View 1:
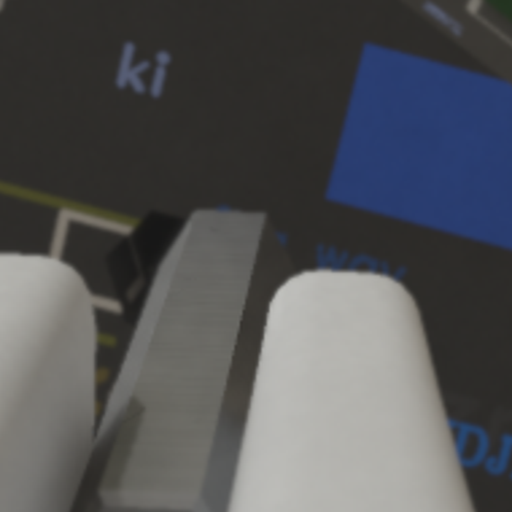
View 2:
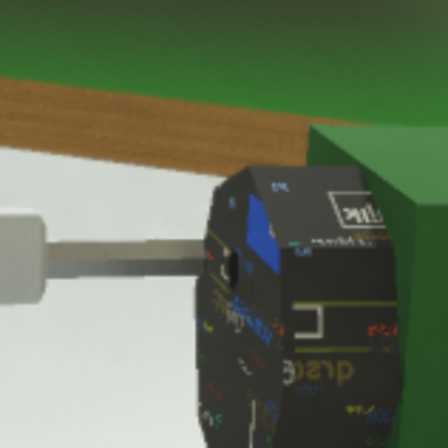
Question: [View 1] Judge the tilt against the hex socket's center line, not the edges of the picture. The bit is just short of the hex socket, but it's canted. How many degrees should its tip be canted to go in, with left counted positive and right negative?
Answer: -5°
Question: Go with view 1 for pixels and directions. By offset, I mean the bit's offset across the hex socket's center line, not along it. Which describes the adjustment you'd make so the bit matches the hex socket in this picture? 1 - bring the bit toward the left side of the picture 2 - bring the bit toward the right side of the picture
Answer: 1
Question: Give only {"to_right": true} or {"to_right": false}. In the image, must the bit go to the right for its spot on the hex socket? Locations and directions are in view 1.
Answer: {"to_right": false}
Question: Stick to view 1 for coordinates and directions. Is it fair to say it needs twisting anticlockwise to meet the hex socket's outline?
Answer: No
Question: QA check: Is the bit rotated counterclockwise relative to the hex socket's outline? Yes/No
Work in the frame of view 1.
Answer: Yes
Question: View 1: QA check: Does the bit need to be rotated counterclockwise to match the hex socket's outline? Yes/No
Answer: No
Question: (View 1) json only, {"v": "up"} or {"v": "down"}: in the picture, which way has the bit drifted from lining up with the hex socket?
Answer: {"v": "up"}
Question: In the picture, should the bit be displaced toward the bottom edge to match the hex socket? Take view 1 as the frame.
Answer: Yes
